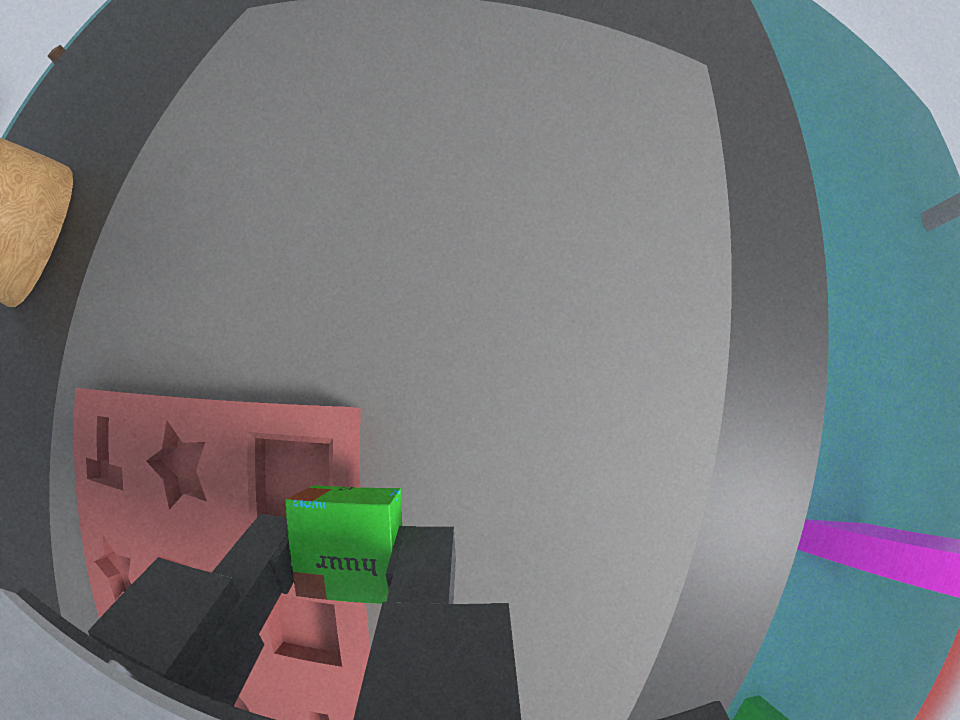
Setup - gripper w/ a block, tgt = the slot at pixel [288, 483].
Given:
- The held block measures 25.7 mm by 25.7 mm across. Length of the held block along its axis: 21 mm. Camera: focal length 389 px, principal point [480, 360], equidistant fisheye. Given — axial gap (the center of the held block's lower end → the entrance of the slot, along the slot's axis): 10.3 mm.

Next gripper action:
Tilt the block's back end 2° to the left, pivoting on its leading end. Move the block 27 mm to the left and 10 mm toward the top of the picture. Then push it straight in.
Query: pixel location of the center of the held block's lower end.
[358, 530]
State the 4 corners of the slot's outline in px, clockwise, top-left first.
[251, 438], [327, 444], [329, 529], [254, 519]
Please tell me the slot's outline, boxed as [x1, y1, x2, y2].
[251, 438, 329, 529]
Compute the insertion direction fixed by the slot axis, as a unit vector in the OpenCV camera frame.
[-0.04, 0.14, 0.99]
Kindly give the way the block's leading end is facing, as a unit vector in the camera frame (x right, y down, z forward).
[-0.08, 0.14, 0.99]
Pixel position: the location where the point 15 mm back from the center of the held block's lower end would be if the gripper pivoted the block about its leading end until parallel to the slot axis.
[343, 546]
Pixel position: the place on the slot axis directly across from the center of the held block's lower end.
[274, 488]
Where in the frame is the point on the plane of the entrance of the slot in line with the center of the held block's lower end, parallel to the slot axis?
[367, 521]
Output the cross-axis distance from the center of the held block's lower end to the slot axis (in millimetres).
29
